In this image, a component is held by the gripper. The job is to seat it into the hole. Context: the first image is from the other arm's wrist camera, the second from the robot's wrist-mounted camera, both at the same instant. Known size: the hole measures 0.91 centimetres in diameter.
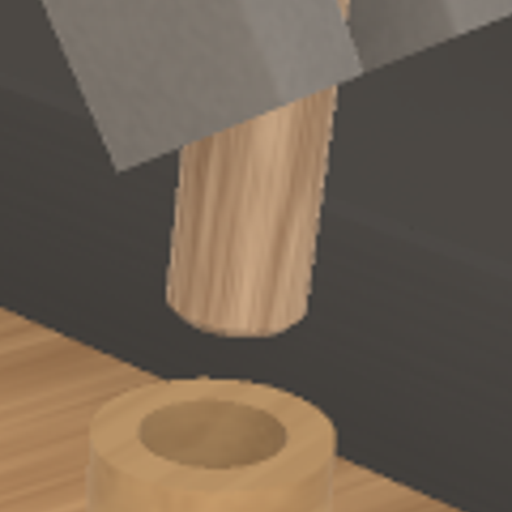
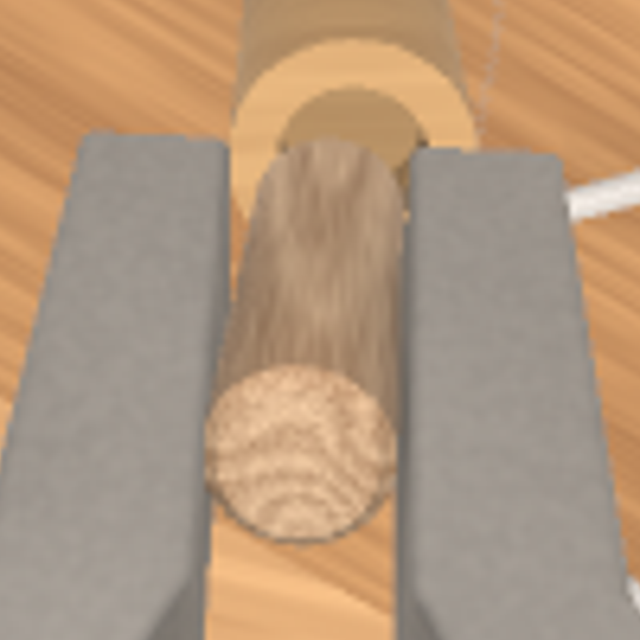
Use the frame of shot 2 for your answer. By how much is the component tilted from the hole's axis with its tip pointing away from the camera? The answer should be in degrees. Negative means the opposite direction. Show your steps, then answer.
If it were straight, the component would be seen about 23° from end-on
It's seen about 20° from end-on
Its tail end leans 23 - 20 = 3° towards the camera, so its tip points away from the camera
=> 3
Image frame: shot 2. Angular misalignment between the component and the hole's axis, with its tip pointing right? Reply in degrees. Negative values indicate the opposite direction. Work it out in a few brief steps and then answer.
Tip at [329, 204]
30 mm back along its center line: [300, 444]
If it were straight, that would be at [333, 475]
The difference has a component of 32.7 px left
At about 23.38 px/mm, that's 32.7 / 23.38 = 1.4 mm
Its tail end leans asin(1.4 / 30) = 3° that way, so its tip points right
=> 3
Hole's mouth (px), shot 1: [212, 433]
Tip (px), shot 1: [234, 312]
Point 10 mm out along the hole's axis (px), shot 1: [219, 279]
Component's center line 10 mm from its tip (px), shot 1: [254, 152]
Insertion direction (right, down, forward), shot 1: [-0.01, 0.81, 0.59]
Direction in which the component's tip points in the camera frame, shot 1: [-0.08, 0.81, 0.58]
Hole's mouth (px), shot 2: [352, 158]
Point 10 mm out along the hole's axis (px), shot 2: [356, 225]
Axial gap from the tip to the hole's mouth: 7.4 mm
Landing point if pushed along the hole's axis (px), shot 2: [328, 156]
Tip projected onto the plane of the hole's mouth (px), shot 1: [228, 425]
